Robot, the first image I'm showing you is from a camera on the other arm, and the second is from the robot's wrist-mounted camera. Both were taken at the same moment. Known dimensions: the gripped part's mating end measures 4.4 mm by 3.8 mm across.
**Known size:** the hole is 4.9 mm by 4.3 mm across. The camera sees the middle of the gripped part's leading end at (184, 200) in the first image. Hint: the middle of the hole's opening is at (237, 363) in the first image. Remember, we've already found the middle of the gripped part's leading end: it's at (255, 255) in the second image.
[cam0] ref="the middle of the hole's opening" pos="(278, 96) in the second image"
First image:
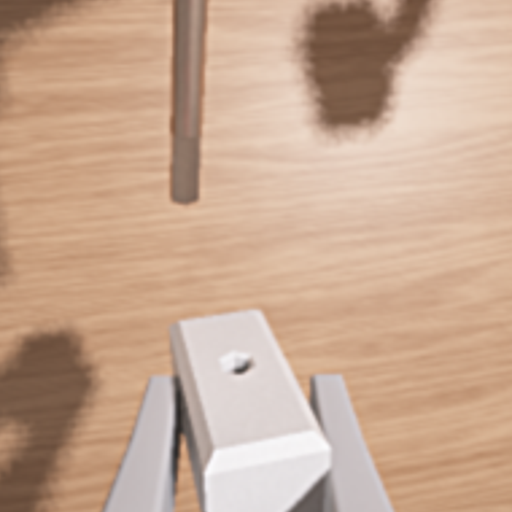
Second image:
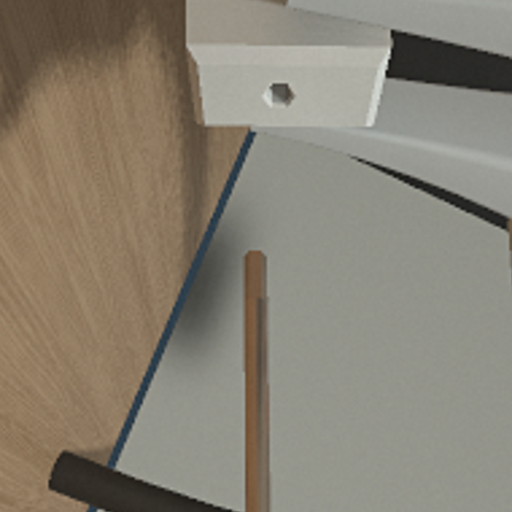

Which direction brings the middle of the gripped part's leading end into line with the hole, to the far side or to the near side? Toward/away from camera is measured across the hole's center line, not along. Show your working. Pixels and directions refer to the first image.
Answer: The first image: tip at (184, 200), hole at (237, 363)
The second image: tip at (255, 255), hole at (278, 96)
Let g be the gap along the axis, d the offset away from the first image's camera, and s the offset to the right in the first image
s ≈ -6.7 mm
In the first image it looks 23.0 mm out along the axis: 0.8 g + 0.61 d + 0.03 s = 23.0
In the second image it looks -4.5 mm across the axis (right is positive): -0.98 d + 0.2 s = -4.5
Solving: g = 26.5 mm, d = 3.2 mm
So: Near side
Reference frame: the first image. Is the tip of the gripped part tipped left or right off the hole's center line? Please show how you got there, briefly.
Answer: Tip at (184, 200)
20 mm back along its center line: (188, 59)
If it were straight, that would be at (174, 59)
The difference has a component of 14.2 px right
At about 7.67 px/mm, that's 14.2 / 7.67 = 1.9 mm
Its rear end leans asin(1.9 / 20) = 5° that way, so its tip points left
So: Left
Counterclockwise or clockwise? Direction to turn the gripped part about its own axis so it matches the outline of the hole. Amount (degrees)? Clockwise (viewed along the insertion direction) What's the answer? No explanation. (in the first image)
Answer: 1° clockwise
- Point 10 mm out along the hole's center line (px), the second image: (278, 148)
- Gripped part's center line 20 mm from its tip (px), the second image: (256, 354)
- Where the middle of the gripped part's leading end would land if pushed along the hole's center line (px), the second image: (255, 122)
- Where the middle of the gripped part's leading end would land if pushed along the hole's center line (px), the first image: (194, 353)
